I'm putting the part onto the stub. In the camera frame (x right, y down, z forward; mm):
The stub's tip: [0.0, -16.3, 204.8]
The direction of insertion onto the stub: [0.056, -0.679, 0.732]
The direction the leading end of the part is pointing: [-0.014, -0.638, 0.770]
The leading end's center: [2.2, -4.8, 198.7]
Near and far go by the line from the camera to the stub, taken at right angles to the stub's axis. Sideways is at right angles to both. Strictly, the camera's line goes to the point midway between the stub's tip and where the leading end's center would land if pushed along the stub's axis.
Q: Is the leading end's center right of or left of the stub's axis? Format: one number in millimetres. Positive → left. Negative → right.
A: -3

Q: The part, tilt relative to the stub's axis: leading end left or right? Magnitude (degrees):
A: 4 degrees left

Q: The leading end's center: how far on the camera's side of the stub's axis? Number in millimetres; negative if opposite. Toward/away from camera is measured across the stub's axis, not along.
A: -4

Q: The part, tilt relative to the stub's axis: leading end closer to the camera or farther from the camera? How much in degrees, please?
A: 3 degrees farther
